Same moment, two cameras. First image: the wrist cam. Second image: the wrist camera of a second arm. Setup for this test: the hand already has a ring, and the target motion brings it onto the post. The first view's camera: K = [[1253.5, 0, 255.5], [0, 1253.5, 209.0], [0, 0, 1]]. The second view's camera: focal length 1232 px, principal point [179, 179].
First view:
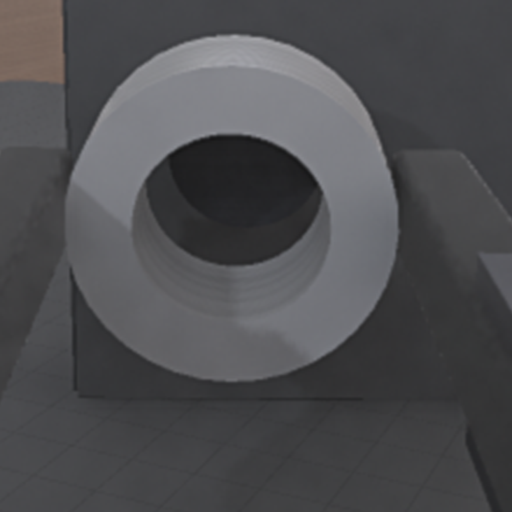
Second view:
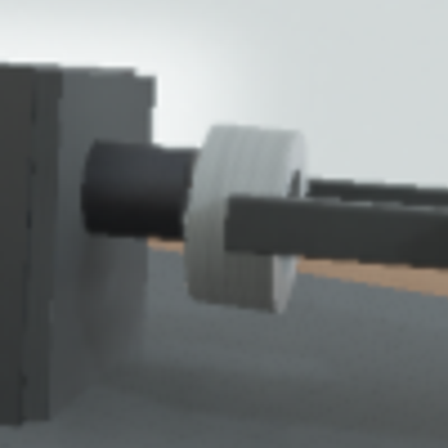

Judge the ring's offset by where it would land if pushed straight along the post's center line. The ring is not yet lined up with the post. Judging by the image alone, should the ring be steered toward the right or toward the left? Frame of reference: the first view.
Toward the right
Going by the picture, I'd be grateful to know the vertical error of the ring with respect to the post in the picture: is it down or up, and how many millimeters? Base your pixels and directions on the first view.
Down, 3.4 mm
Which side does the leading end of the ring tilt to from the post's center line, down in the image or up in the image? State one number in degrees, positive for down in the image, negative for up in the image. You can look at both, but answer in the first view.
-2
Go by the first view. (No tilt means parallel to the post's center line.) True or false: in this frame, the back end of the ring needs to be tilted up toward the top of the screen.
True
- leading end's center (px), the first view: [234, 183]
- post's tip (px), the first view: [247, 152]
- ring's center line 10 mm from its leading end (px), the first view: [233, 206]
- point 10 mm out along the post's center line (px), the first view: [247, 170]
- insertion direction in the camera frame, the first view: [-0.02, -0.28, 0.96]
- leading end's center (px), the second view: [206, 212]
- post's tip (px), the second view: [192, 194]
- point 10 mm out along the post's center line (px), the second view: [236, 198]
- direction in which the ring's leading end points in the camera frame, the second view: [-0.97, -0.11, 0.23]
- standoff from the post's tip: 3.8 mm
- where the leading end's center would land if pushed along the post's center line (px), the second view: [190, 210]
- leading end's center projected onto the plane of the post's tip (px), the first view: [234, 176]
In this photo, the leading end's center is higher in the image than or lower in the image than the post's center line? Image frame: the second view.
lower
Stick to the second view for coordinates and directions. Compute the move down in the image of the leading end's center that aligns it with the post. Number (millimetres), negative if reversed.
-3.6
